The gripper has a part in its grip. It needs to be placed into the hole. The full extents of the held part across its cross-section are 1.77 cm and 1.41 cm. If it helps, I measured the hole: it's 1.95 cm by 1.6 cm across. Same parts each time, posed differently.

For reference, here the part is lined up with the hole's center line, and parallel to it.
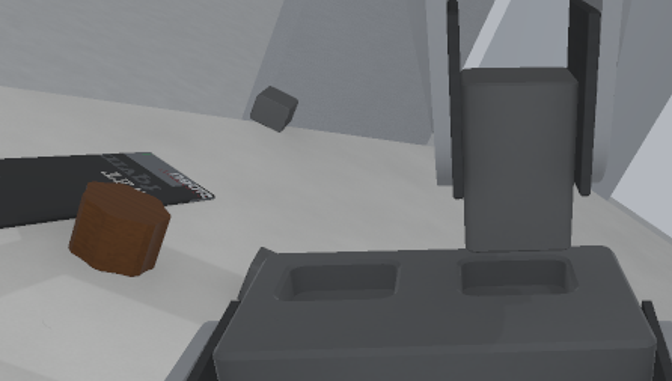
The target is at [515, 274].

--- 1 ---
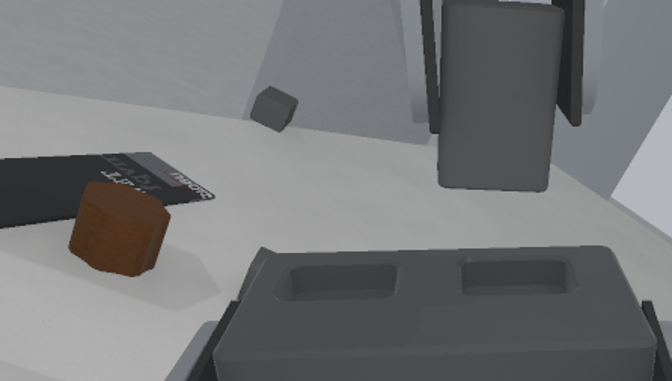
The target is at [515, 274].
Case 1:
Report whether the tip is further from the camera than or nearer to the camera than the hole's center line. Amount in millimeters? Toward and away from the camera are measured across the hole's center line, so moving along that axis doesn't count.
0.0 mm
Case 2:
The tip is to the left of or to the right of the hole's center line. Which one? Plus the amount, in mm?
Left, 4.3 mm
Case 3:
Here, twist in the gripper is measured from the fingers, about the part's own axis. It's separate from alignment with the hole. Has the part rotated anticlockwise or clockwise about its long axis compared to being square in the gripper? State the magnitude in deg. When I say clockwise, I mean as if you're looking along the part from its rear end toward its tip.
0°
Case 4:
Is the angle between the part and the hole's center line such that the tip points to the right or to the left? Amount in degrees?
Left, 4°
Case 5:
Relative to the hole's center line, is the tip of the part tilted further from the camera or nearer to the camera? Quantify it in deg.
Nearer, 2°
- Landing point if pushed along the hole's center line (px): [491, 274]

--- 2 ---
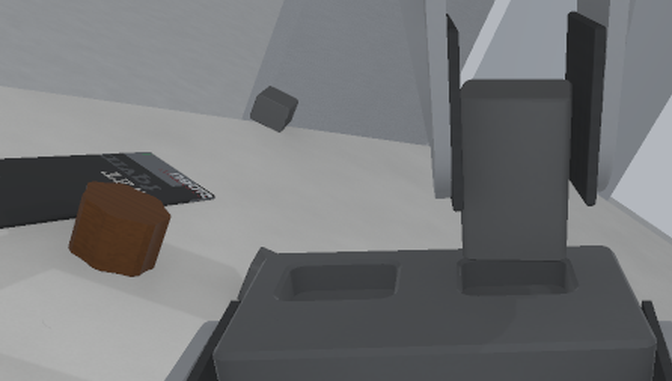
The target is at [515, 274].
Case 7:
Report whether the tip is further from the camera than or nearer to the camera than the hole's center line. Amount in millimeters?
Further, 1.8 mm
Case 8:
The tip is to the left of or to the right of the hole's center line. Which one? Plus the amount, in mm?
0.0 mm
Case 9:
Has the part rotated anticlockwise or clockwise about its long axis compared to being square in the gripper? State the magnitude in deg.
Clockwise, 11°
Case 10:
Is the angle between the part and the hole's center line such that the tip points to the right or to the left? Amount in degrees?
0°
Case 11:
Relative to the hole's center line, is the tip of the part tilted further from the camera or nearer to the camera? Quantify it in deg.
Further, 2°
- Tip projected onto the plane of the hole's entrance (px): [515, 270]

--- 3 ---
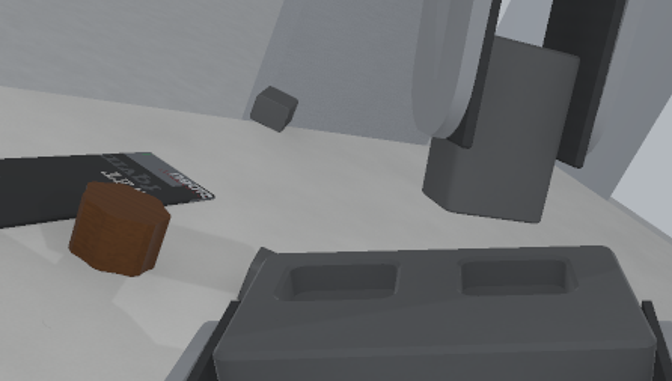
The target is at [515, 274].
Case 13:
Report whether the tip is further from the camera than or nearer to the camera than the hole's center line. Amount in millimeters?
0.0 mm
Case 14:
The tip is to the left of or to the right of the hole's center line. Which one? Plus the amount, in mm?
Left, 6.1 mm
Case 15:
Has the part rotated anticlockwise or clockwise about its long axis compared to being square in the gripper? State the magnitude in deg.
0°
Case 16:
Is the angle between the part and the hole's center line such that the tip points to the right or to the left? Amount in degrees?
Left, 13°
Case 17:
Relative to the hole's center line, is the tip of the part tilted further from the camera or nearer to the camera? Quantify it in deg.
Nearer, 8°
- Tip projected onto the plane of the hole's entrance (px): [481, 274]

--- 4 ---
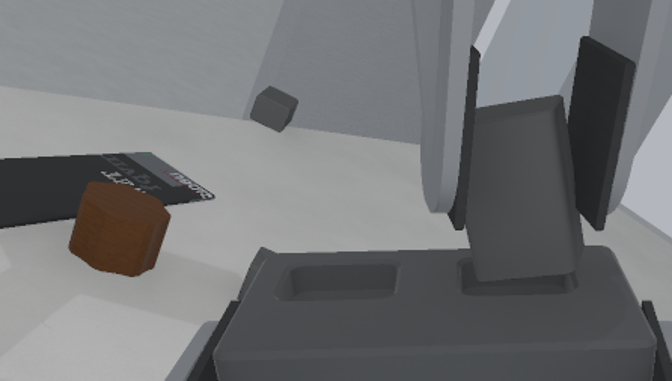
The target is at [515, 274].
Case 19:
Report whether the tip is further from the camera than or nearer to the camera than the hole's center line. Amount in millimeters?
Further, 0.5 mm
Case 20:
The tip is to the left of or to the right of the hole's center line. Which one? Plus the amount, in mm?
Right, 2.8 mm
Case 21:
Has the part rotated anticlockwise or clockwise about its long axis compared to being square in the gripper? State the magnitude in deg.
Clockwise, 27°
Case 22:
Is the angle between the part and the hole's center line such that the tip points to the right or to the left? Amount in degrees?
Right, 11°
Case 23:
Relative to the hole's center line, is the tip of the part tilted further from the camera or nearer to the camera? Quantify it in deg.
Nearer, 2°
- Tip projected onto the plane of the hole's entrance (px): [531, 273]

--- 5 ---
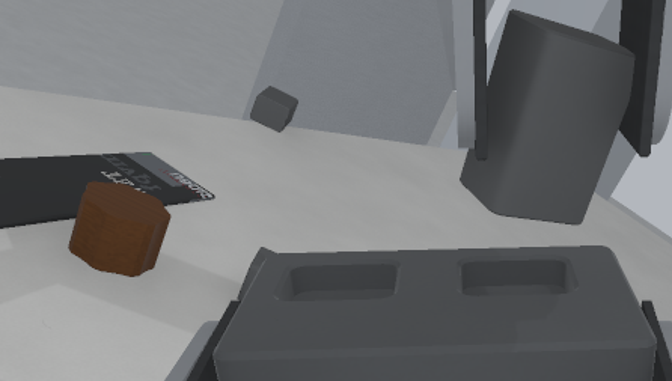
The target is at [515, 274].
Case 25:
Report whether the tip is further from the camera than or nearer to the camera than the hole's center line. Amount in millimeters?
Nearer, 5.2 mm
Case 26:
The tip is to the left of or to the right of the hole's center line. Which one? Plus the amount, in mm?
Right, 0.6 mm
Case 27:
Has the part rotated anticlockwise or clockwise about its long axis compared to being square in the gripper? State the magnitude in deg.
Anticlockwise, 24°
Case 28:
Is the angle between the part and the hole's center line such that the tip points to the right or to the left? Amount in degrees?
Left, 18°
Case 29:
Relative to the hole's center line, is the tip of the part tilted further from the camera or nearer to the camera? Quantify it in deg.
Nearer, 1°
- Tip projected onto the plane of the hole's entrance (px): [519, 286]

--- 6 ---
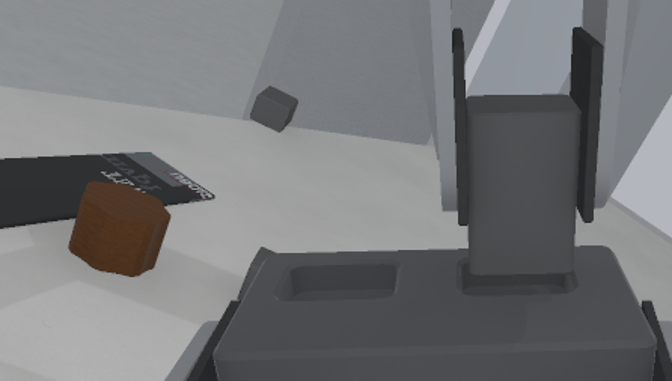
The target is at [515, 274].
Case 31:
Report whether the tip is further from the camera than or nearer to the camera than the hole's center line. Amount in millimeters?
0.0 mm
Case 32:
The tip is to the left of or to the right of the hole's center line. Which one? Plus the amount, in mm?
Right, 0.6 mm
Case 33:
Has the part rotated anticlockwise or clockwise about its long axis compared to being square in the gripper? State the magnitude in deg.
0°
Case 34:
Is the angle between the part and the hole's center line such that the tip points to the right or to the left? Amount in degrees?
0°
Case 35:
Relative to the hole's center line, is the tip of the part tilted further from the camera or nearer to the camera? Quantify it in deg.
0°
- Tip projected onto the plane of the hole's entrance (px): [519, 274]

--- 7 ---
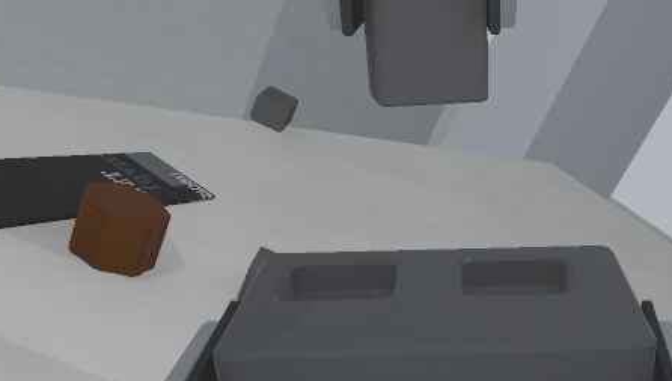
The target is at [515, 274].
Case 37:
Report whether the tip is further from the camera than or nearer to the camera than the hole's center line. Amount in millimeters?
Further, 4.9 mm
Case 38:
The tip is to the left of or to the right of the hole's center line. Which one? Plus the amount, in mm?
Left, 14.2 mm
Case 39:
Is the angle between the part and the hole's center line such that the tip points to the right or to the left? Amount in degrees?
0°
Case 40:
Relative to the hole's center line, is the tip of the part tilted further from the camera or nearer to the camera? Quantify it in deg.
Nearer, 2°
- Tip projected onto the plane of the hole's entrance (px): [436, 264]
